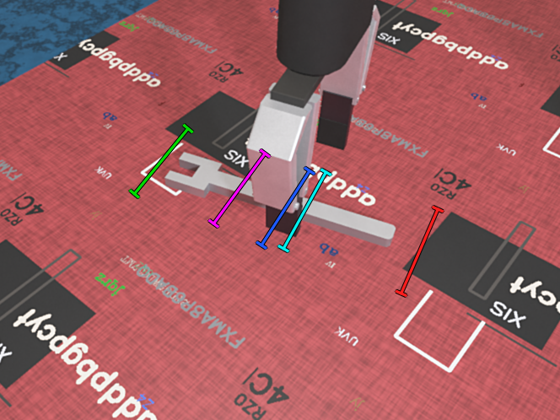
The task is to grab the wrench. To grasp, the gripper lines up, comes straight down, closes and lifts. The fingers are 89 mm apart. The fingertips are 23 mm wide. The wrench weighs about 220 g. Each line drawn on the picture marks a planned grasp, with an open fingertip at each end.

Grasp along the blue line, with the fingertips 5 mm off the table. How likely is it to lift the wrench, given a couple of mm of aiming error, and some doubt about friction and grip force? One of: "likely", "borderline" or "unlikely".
likely
